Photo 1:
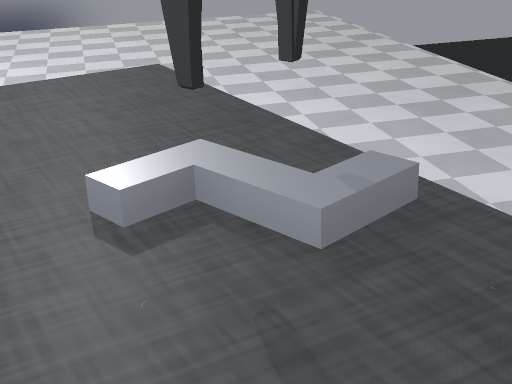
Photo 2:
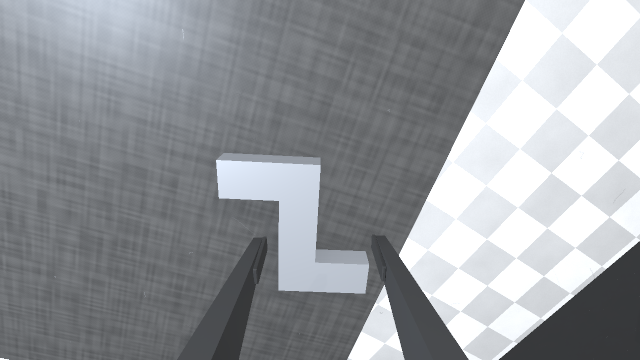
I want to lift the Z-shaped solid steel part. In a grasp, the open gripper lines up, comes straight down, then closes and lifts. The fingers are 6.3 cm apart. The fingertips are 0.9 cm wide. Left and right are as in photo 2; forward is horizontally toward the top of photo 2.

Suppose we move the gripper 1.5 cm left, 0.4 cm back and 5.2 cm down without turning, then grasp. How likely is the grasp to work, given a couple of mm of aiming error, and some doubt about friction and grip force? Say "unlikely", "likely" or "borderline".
likely

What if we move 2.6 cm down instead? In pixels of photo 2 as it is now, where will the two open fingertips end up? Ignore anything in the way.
(273, 222) and (365, 220)

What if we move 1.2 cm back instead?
(268, 259) and (370, 257)

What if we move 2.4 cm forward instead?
(264, 207) and (373, 205)

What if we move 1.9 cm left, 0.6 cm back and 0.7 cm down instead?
(240, 245) and (339, 243)

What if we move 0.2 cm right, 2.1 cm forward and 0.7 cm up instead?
(266, 217) and (378, 215)

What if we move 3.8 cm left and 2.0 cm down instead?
(215, 226) and (309, 225)

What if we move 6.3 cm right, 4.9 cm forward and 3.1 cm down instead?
(367, 151) and (464, 149)
